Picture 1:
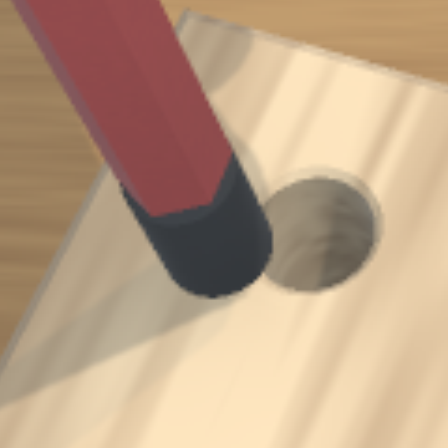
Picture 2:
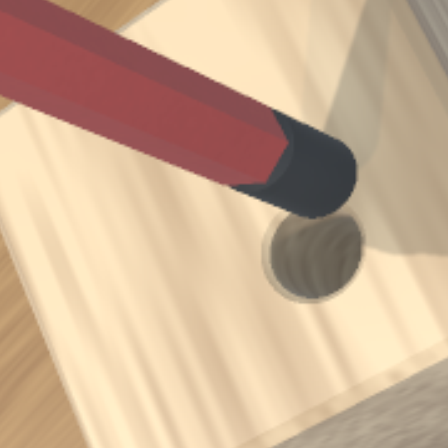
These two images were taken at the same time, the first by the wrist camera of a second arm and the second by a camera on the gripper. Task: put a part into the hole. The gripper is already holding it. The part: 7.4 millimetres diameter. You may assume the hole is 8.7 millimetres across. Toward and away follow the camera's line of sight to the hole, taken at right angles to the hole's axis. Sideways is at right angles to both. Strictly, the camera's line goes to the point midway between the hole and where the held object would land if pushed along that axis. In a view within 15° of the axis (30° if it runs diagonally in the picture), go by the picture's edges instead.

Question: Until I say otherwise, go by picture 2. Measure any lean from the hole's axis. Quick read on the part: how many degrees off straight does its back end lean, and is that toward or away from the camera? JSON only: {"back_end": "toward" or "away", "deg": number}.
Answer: {"back_end": "away", "deg": 2}
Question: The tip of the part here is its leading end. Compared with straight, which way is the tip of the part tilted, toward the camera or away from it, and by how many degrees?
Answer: Toward the camera, 2°
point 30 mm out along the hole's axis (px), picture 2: [146, 191]
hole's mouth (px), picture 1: [311, 230]
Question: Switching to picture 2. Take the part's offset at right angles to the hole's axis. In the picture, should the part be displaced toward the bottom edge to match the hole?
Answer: Yes
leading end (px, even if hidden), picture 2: [322, 179]
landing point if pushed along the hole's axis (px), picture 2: [333, 184]
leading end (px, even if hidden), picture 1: [221, 252]
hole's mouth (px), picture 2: [312, 249]
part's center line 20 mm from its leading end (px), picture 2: [209, 130]
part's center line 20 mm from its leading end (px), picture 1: [150, 120]
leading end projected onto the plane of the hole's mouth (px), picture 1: [229, 267]
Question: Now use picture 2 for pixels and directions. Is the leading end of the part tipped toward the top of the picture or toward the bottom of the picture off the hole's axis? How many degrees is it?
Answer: 1° down
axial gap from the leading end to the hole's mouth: 2 mm
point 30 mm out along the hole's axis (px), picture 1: [218, 4]
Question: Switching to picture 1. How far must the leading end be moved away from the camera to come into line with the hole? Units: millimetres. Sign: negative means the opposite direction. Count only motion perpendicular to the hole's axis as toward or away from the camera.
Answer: 0
